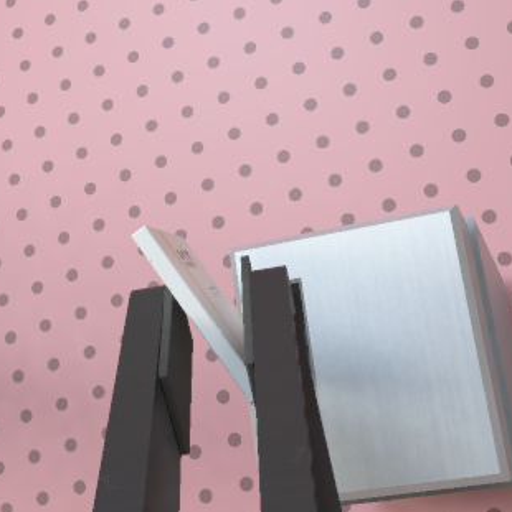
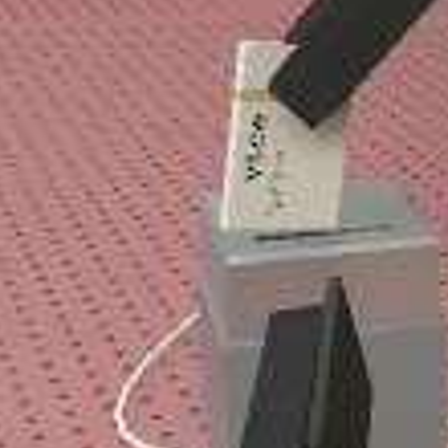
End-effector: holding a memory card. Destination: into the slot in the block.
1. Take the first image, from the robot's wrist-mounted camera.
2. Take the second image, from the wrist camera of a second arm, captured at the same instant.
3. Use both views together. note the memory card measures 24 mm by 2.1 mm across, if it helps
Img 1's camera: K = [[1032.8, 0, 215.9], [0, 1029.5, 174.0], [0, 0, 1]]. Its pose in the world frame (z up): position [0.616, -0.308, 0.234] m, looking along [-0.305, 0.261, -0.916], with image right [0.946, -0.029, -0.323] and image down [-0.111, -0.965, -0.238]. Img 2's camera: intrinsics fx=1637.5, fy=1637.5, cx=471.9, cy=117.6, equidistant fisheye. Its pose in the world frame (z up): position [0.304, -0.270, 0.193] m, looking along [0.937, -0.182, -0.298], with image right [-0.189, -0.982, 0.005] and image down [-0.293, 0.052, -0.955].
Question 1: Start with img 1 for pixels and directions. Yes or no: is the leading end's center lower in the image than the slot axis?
no

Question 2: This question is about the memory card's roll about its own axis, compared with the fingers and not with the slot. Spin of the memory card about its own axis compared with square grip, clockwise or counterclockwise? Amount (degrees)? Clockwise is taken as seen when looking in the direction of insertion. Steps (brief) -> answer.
Across its leading end, its midline runs from [177, 241] to [273, 375]
Square in the fingers, that would run from [211, 226] to [237, 389]
So it's rolled about 27° counterclockwise
Final answer: 27° counterclockwise

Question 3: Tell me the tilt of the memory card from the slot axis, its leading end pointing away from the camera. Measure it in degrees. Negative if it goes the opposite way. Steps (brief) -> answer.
Leading end at [224, 307]
30 mm back along its center line: [199, 313]
If it were straight, that would be at [145, 277]
The difference has a component of 58.9 px closer to the camera
At about 7.77 px/mm, that's 58.9 / 7.77 = 7.6 mm
Its back end leans asin(7.6 / 30) = 15° that way, so its leading end points farther from the camera
Final answer: +15

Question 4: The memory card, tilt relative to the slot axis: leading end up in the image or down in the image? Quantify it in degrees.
4° up

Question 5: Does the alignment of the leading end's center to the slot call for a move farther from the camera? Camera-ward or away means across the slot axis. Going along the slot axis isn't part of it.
no

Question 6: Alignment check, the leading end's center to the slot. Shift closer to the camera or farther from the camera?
closer

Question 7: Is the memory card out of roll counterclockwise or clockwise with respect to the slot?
counterclockwise

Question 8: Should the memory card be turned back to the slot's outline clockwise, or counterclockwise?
clockwise

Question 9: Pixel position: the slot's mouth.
[300, 367]

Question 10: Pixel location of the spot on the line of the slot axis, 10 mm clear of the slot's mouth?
[281, 362]

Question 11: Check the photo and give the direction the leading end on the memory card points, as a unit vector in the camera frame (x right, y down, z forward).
[0.11, 0.11, 0.99]

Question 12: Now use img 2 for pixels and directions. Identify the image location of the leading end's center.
[279, 229]

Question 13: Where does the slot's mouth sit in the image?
[325, 230]

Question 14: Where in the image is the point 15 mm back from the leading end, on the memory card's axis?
[288, 143]

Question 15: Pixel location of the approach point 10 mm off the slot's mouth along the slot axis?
[324, 178]

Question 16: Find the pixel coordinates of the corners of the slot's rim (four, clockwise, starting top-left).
[255, 234], [391, 221], [395, 227], [258, 240]

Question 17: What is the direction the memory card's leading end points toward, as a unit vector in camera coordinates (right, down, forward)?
[-0.12, 0.99, 0.06]

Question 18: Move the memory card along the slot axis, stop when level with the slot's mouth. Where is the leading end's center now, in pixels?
[280, 253]

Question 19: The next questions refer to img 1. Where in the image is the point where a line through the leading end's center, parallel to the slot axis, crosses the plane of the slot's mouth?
[234, 311]

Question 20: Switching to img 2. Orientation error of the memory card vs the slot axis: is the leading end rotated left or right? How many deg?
8° left

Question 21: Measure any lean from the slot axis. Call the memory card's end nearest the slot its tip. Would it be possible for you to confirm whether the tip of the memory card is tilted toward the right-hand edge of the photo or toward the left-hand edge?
It is tilted toward the left-hand edge.

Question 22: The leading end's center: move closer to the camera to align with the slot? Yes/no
no

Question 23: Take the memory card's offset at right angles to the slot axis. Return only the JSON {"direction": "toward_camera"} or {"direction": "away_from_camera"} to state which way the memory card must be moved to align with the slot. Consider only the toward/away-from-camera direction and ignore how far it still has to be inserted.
{"direction": "away_from_camera"}

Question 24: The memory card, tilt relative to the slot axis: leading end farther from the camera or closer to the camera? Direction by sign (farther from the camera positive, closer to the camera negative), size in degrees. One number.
-13

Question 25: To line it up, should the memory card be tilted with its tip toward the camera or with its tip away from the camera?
Tilt it 13° with its tip away from the camera.
